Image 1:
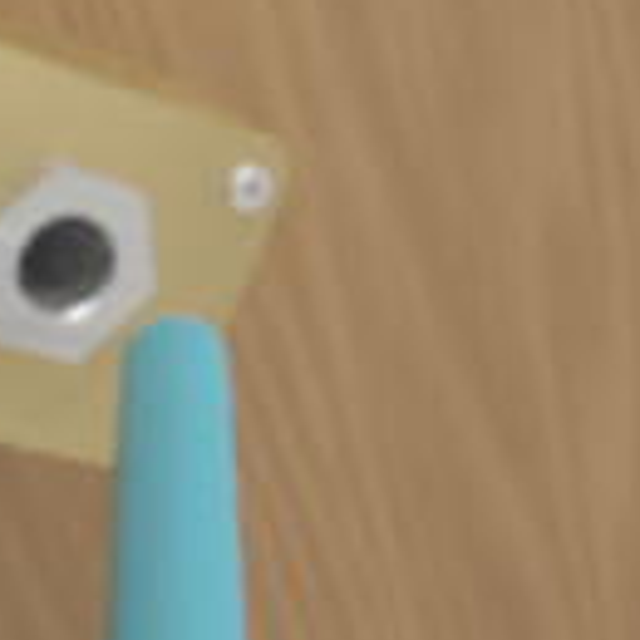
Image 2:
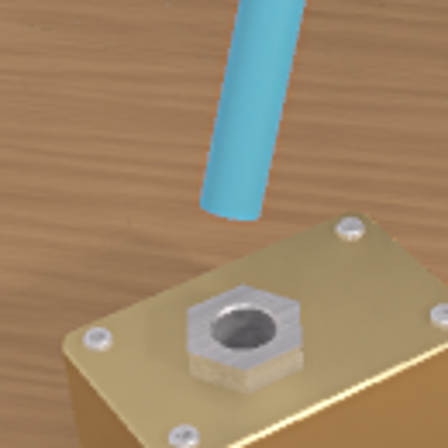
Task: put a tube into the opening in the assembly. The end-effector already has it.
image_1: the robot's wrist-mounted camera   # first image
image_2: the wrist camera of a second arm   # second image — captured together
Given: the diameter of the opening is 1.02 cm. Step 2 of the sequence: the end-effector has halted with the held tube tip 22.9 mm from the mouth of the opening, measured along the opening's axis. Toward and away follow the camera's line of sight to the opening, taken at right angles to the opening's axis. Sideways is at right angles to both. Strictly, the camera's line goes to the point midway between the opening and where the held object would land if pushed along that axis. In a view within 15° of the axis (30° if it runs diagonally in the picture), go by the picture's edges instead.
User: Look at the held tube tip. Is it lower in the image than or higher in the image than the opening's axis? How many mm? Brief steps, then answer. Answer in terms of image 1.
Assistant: Tip at (173, 364), opening at (67, 267)
Gap along the axis ≈ 22.9 mm
Pushed straight in, it lands at (66, 275)
Its miss has a component of 7.2 px down in the image
Scale that way ≈ 10.32 px/mm
Offset = 7.2 / 10.32 = 0.7 mm
So: lower, 0.7 mm

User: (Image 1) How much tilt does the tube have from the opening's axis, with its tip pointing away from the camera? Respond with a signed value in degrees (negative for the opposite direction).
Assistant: 20
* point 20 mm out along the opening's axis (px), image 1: (159, 343)
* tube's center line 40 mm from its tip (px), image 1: (173, 598)
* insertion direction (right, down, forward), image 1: [-0.45, -0.26, 0.85]
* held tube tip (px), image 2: (229, 209)
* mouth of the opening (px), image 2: (244, 326)
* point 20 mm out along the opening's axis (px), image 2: (235, 227)
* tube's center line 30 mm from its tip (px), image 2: (270, 11)
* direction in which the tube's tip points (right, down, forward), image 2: [-0.22, 0.89, 0.40]
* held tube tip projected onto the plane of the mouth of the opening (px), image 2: (240, 324)

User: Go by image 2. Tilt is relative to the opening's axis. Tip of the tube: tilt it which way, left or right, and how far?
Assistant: 16° to the right

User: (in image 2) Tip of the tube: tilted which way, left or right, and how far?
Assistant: 16° to the left
